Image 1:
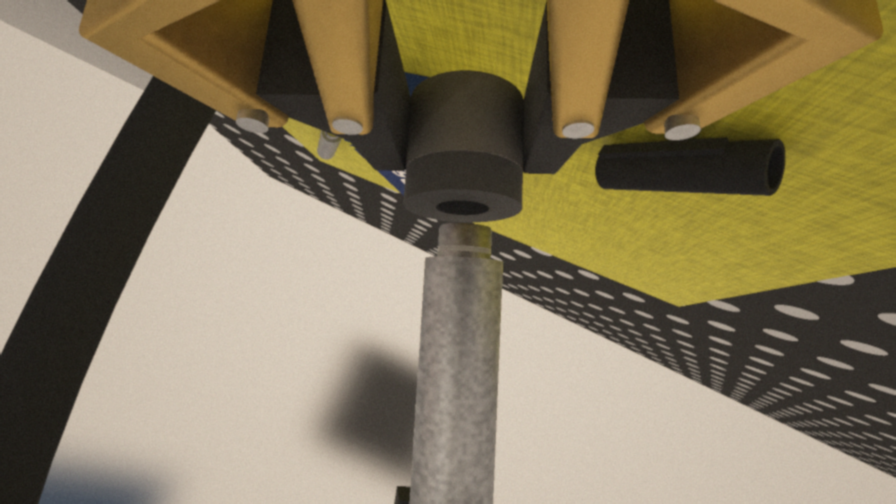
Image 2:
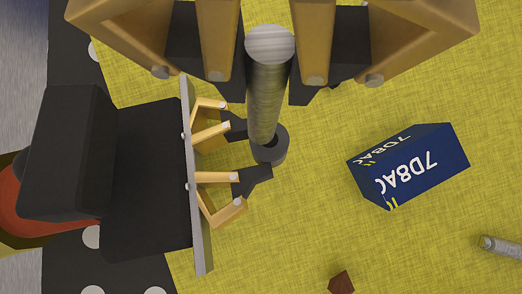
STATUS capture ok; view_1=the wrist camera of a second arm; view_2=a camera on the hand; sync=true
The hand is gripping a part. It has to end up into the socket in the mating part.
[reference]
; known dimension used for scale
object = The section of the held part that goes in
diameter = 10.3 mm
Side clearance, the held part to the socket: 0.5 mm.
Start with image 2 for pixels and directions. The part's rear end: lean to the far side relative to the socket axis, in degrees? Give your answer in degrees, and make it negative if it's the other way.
0
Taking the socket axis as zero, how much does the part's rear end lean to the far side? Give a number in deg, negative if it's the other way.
0
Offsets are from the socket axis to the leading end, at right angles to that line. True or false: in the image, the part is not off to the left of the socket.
False
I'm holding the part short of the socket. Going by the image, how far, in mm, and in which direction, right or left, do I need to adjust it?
5.0 mm, right
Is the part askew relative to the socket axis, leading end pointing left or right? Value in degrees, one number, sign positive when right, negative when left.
-4
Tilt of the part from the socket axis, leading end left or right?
left
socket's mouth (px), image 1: (462, 208)
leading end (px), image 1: (465, 227)
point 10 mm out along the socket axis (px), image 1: (460, 255)
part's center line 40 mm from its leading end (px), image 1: (454, 440)
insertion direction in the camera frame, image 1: [0.04, -0.98, 0.18]
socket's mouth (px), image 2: (269, 139)
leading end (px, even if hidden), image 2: (260, 136)
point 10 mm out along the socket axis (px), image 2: (269, 132)
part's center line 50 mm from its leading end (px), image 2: (265, 89)
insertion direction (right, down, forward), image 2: [0.03, 0.34, 0.94]
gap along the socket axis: 5.2 mm
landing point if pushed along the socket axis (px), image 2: (261, 139)
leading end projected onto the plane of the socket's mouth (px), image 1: (466, 201)
